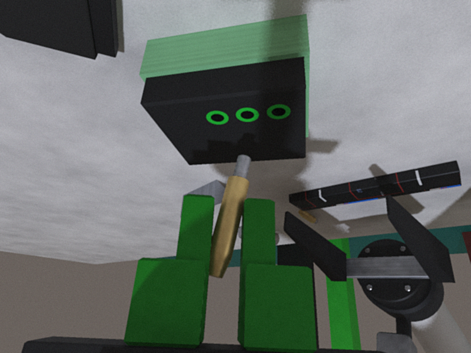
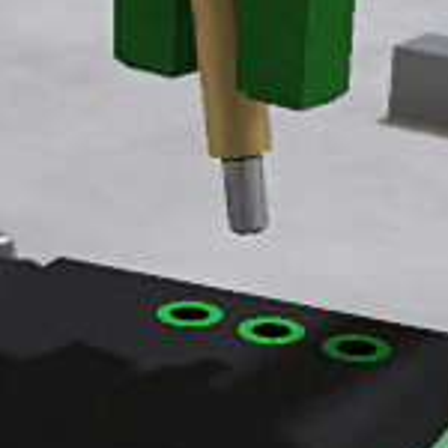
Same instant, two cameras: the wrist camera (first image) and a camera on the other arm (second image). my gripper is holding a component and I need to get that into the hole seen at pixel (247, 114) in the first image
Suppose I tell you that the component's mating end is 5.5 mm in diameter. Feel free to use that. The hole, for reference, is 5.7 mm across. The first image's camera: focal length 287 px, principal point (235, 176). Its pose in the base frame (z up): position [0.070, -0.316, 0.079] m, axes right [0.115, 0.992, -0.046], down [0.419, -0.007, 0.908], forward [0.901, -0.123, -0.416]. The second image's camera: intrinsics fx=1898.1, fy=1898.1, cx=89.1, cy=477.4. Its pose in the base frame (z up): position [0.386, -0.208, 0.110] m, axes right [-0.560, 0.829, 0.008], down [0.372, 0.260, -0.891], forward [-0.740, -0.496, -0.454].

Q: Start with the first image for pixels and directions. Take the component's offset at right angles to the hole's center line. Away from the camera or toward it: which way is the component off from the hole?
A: away
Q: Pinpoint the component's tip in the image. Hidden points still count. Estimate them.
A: (244, 156)
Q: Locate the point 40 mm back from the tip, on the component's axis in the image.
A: (219, 254)
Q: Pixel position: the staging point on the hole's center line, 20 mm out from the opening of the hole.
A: (245, 157)
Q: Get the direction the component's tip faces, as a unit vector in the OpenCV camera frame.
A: [0.23, -0.89, 0.40]
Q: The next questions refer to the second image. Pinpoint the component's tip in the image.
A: (249, 231)
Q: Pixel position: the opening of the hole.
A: (271, 330)
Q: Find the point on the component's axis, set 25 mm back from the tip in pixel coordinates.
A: (228, 45)
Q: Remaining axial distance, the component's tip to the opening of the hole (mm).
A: 16.3 mm
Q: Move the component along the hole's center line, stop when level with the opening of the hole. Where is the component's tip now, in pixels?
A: (244, 342)
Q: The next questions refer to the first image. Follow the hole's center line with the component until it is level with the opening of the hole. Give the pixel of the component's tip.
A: (246, 123)
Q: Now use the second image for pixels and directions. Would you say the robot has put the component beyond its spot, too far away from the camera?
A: No
